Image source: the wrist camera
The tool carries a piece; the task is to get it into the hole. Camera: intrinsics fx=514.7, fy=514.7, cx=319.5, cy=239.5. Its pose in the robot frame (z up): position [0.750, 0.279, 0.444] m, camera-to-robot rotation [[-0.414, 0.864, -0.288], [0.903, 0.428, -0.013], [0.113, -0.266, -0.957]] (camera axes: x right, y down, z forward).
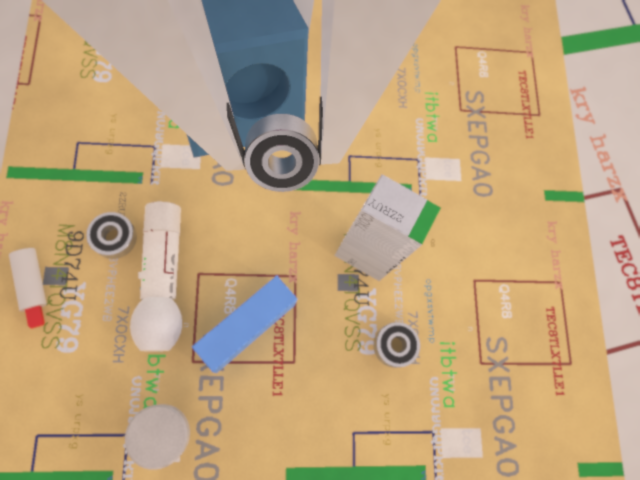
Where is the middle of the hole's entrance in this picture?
(257, 93)

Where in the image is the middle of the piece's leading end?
(281, 146)

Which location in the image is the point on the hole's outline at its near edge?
(246, 67)

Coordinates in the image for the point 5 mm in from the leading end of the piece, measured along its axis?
(281, 154)

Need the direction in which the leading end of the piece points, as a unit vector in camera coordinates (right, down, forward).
[-0.07, -0.68, 0.73]

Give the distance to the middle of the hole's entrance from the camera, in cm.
19.8 cm

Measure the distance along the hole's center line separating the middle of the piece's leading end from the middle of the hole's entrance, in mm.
30

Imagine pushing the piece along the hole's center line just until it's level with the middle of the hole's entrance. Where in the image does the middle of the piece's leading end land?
(256, 87)

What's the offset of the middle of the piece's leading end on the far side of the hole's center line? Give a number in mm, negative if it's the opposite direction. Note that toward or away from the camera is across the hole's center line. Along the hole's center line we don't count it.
-2

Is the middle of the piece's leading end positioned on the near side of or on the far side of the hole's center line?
Near side

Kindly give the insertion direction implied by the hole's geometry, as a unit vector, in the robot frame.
[-0.69, -0.65, -0.30]

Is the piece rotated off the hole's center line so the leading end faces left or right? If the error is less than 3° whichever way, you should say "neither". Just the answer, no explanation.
Right

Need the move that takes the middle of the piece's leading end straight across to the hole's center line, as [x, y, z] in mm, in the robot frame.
[0.6, 0.5, -2.4]

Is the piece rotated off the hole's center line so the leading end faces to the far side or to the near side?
Far side

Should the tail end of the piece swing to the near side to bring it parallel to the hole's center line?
No
